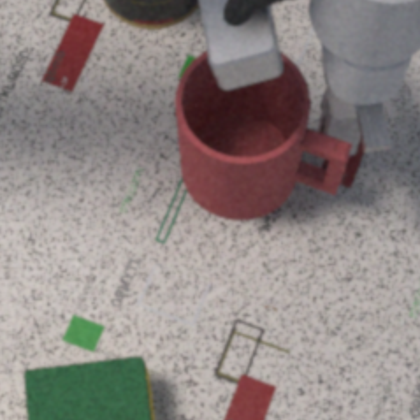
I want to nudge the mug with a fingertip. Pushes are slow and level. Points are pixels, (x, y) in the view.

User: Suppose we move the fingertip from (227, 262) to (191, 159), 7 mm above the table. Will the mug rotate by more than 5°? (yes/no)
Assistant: yes
